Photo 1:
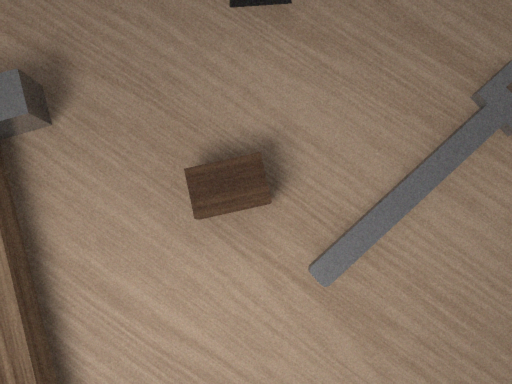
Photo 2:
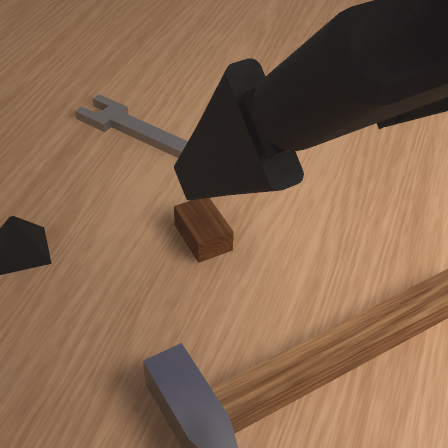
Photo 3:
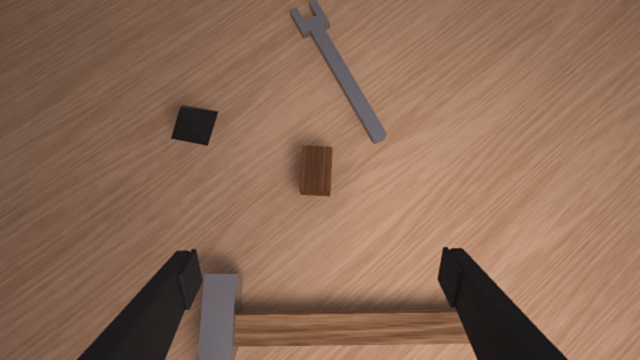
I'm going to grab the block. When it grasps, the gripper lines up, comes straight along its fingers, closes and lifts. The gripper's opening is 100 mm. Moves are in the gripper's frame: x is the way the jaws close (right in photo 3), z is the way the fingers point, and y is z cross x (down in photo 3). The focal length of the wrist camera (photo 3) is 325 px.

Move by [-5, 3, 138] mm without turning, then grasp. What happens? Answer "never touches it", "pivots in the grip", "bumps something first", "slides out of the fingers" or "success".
never touches it

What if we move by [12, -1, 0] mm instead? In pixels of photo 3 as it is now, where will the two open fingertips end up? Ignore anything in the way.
[228, 262] and [469, 260]

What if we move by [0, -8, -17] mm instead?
[180, 277] and [458, 274]
